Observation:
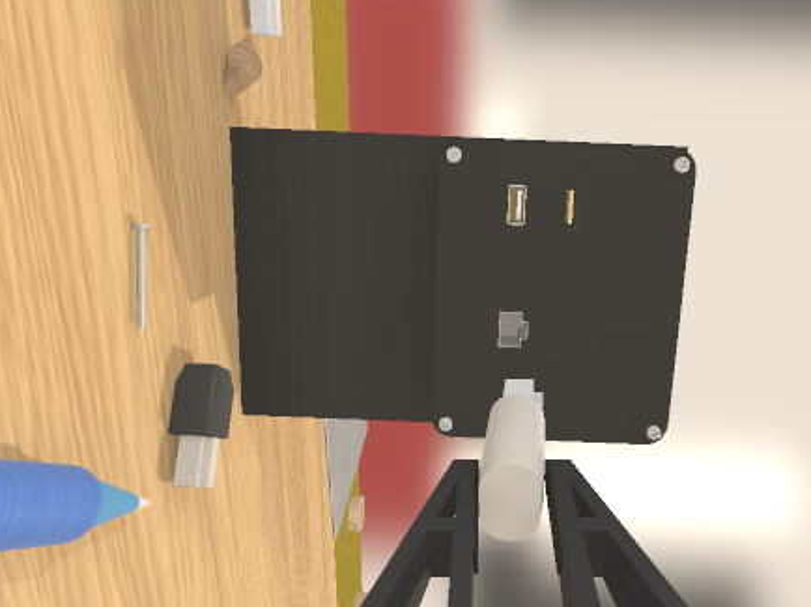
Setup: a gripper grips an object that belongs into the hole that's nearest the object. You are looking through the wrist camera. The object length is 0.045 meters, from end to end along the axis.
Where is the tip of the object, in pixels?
(519, 401)

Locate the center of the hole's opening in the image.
(510, 329)

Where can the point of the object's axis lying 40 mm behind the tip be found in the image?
(511, 488)

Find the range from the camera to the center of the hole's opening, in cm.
23.7 cm

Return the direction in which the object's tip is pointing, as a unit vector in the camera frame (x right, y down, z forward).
[0.09, -0.29, 0.95]

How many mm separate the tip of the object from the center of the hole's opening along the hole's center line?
Hard to tell when looking along the axis: probably 56 to 81 mm. A side view would help.

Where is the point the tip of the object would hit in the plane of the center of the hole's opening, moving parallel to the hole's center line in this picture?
(508, 326)

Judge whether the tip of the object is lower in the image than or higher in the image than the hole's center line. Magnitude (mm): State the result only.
higher, 1 mm

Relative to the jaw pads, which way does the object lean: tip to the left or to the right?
right

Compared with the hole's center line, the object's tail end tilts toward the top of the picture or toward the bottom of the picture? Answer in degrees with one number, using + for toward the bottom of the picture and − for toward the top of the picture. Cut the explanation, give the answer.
3.7

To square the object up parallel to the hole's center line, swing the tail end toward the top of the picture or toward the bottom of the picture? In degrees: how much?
up, 3.7°

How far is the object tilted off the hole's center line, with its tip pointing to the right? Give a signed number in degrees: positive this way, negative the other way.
4.8

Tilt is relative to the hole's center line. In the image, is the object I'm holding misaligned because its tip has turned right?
Yes
